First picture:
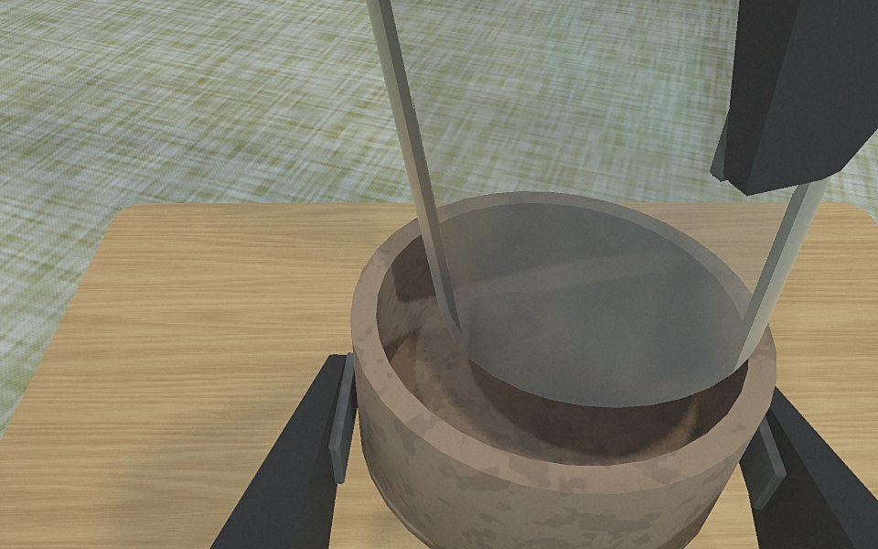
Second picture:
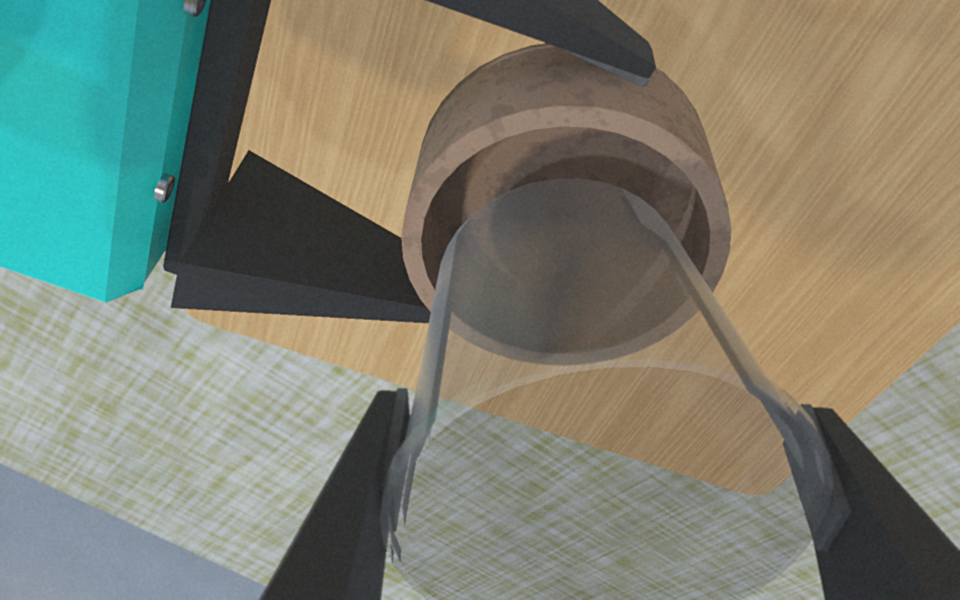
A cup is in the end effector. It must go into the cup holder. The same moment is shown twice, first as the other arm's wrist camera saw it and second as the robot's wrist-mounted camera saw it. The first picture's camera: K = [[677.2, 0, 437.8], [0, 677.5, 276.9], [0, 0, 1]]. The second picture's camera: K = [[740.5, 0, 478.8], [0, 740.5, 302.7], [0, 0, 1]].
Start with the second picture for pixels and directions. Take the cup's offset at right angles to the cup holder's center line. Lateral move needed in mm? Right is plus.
1 mm
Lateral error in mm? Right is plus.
-1 mm
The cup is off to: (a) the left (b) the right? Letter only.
a
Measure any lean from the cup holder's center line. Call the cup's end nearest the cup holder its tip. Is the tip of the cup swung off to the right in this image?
No.
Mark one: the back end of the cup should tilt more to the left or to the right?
left
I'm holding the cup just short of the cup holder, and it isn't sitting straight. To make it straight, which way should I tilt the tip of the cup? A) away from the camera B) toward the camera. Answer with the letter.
B
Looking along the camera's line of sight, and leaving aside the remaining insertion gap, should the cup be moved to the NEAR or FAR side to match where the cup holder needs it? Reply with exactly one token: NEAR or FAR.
NEAR
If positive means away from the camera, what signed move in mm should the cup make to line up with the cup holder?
-5 mm
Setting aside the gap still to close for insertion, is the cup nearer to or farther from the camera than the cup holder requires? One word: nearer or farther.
farther
